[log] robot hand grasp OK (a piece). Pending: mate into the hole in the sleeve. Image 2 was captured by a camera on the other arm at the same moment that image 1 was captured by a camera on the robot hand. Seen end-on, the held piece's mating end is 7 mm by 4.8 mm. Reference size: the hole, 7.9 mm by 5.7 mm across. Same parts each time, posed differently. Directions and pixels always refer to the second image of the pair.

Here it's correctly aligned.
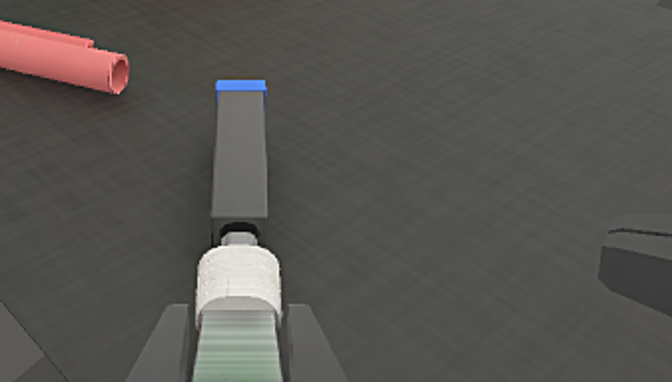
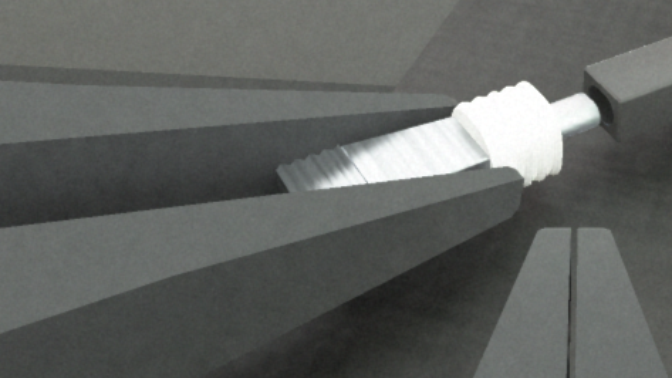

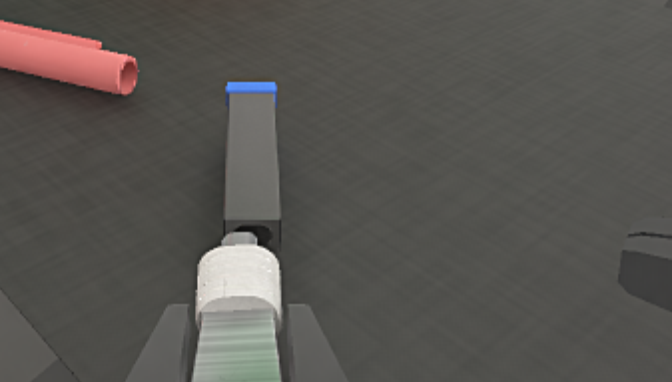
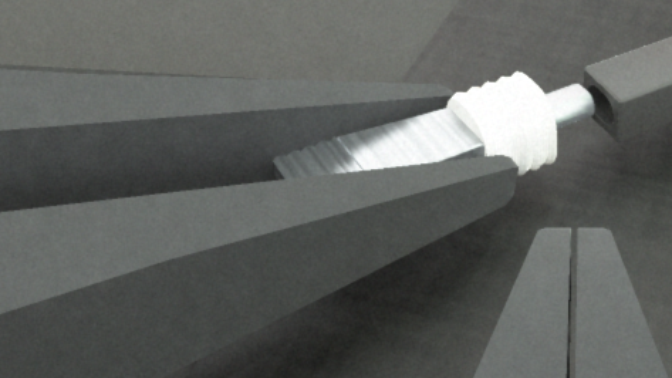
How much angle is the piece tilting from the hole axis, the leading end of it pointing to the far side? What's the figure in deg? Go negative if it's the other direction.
0
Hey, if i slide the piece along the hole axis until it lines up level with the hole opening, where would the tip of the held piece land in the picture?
(592, 96)
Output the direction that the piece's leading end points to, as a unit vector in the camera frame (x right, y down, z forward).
[0.84, -0.29, 0.46]

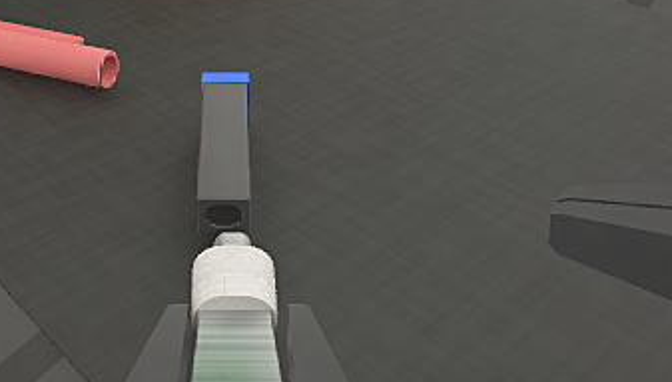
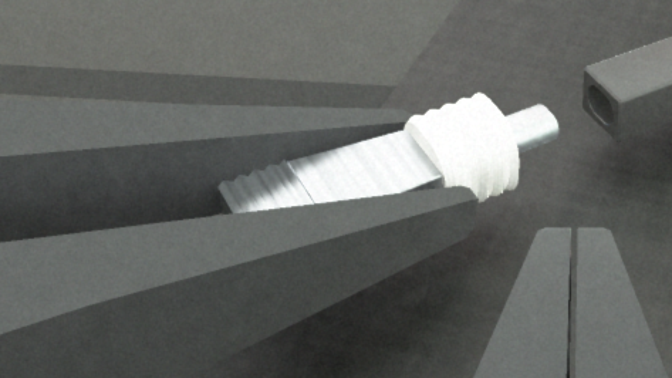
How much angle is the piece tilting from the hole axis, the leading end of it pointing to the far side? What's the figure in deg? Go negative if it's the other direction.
+1
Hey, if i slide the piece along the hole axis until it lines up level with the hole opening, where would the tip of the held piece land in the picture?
(607, 99)
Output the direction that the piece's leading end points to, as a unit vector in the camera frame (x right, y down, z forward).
[0.83, -0.30, 0.47]

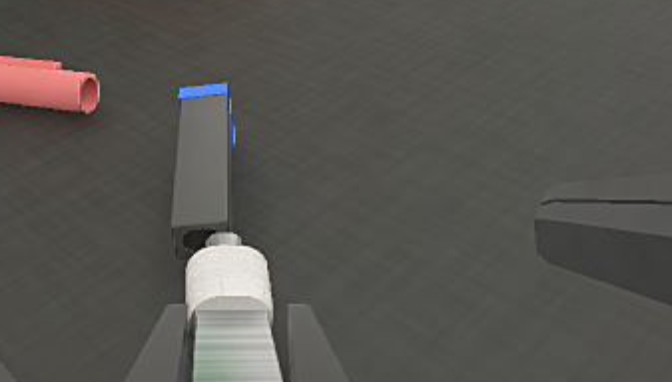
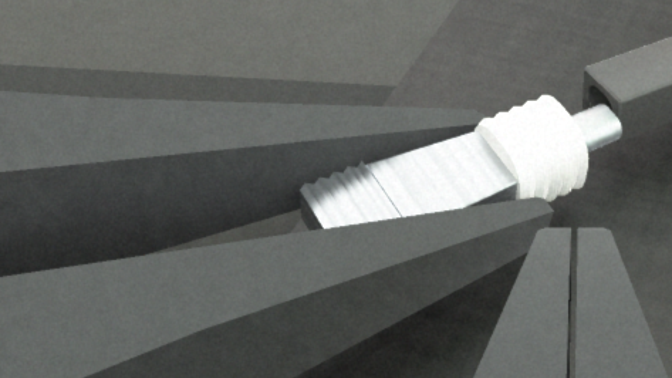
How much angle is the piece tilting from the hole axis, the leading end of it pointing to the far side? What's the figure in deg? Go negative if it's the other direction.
+2
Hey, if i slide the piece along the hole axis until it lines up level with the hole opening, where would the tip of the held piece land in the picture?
(614, 119)
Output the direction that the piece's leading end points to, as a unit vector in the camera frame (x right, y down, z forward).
[0.81, -0.31, 0.49]

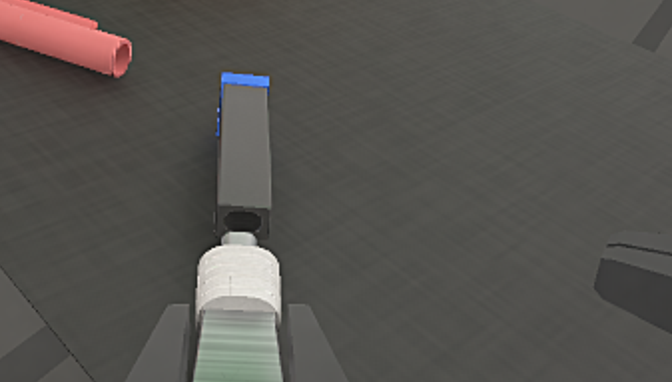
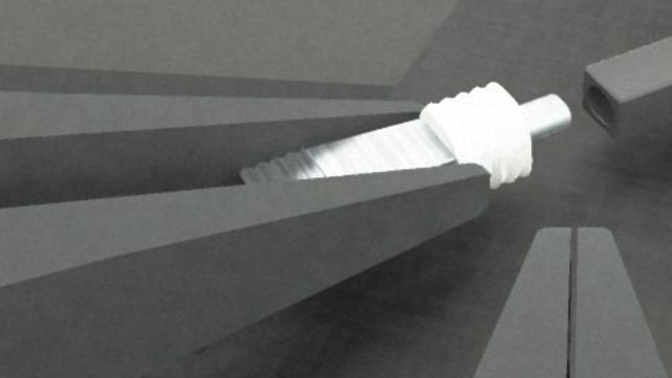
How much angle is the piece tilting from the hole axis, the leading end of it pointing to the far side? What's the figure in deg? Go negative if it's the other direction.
0
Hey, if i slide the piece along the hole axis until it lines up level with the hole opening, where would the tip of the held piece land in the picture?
(597, 96)
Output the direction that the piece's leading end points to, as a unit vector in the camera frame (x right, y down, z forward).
[0.84, -0.29, 0.46]

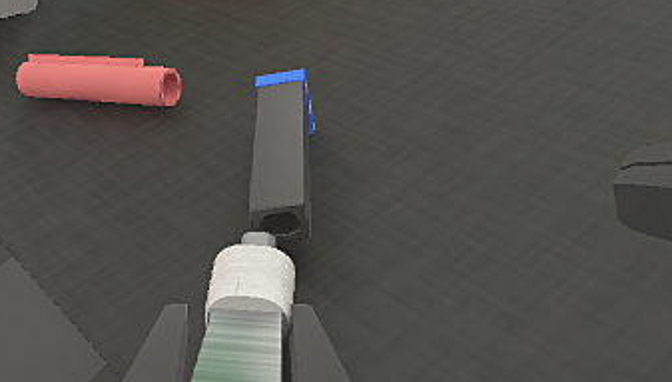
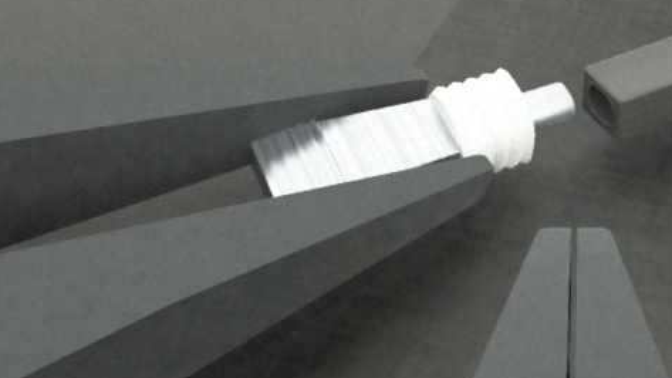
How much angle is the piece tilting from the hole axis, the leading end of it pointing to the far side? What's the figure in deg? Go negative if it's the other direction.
-2
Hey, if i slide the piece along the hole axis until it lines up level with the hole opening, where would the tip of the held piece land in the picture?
(587, 92)
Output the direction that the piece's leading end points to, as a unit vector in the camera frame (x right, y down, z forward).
[0.87, -0.26, 0.42]
